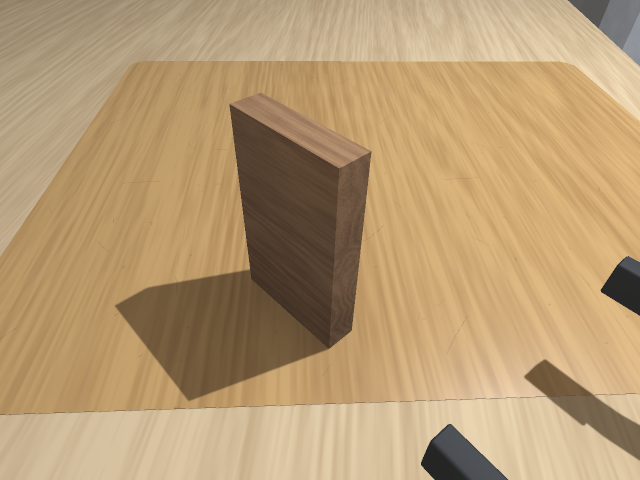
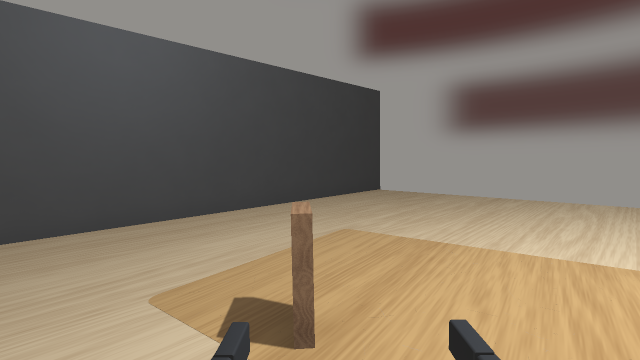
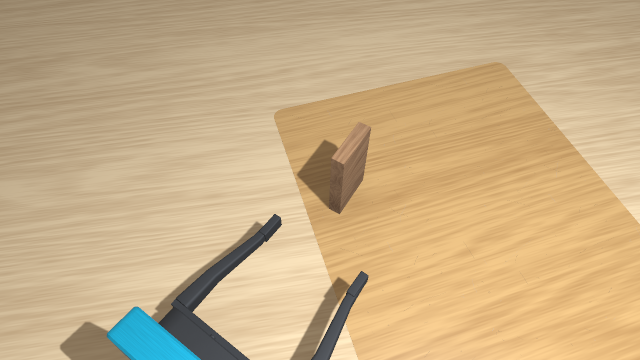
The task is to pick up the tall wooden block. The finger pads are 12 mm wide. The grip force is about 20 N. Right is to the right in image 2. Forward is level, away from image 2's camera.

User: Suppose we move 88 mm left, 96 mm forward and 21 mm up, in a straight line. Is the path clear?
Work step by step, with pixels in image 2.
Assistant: Path of the gripper's tip: [348, 335] to [220, 238]
Height above the table: 45 mm to 66 mm
After 94 mm, a finger hits the tall wooden block at [313, 268].
Answer: No
